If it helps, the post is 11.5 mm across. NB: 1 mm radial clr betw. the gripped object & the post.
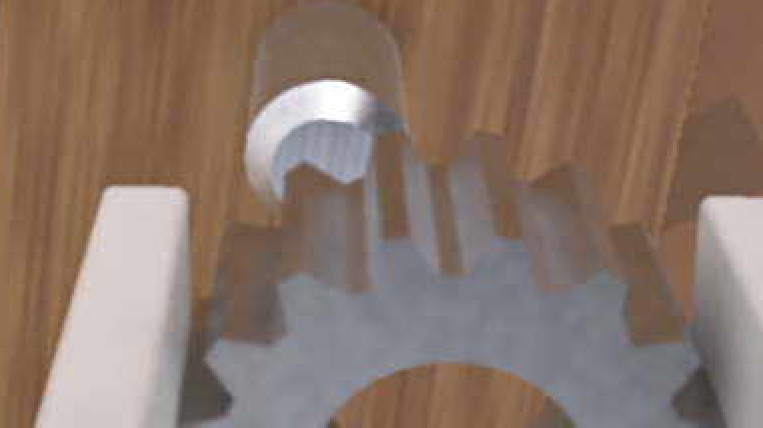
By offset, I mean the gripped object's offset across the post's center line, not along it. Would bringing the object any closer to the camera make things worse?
Yes

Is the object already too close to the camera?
Yes

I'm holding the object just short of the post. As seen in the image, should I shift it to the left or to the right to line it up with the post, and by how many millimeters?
To the left, 5.7 mm

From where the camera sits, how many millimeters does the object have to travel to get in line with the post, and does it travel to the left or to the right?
5.7 mm, to the left

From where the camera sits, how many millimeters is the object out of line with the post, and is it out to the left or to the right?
5.7 mm, to the right
